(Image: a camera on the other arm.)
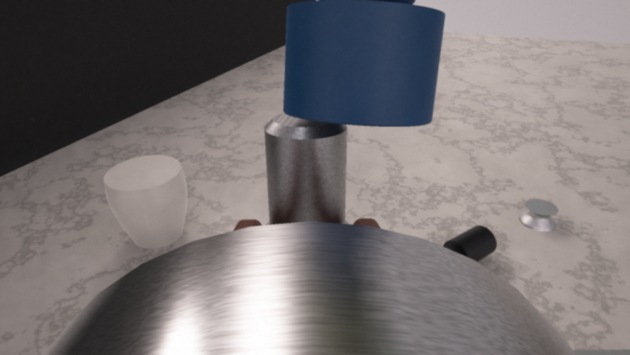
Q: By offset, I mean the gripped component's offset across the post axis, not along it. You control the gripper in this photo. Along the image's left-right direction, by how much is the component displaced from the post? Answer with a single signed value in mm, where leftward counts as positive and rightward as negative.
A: -11 mm
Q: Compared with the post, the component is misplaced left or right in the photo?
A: Right
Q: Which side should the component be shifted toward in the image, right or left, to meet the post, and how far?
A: Left, 11 mm
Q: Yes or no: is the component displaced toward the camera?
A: Yes
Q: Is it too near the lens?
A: Yes
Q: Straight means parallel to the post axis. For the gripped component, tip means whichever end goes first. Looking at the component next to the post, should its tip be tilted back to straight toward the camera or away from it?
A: Its tip should be tilted back away from the camera.
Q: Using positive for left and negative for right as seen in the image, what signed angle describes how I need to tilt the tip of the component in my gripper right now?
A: -3°
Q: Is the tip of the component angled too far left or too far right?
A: Too far left
